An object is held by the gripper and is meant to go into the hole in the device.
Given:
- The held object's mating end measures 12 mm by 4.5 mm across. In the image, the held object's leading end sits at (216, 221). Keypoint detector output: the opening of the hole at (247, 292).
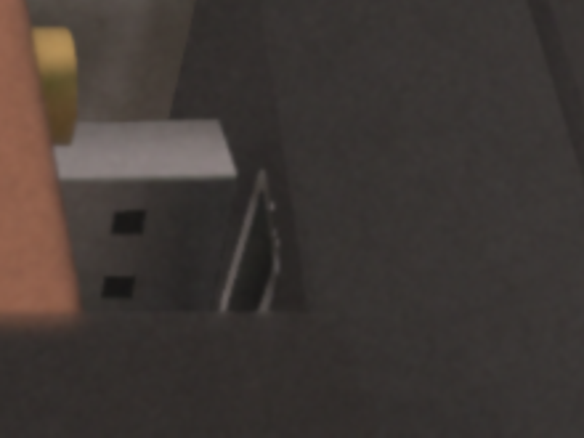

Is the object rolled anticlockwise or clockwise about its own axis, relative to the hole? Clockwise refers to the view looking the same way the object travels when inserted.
Anticlockwise

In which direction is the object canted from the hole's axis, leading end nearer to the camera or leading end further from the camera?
Further

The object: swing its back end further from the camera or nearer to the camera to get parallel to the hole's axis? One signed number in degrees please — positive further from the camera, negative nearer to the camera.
4

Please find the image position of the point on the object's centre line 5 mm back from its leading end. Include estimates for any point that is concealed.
(127, 224)

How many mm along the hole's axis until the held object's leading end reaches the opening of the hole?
1.6 mm

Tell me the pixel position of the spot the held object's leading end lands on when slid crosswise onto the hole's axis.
(218, 290)

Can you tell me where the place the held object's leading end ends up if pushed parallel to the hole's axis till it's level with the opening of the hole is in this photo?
(245, 224)

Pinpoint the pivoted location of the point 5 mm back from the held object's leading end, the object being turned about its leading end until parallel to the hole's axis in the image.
(126, 214)
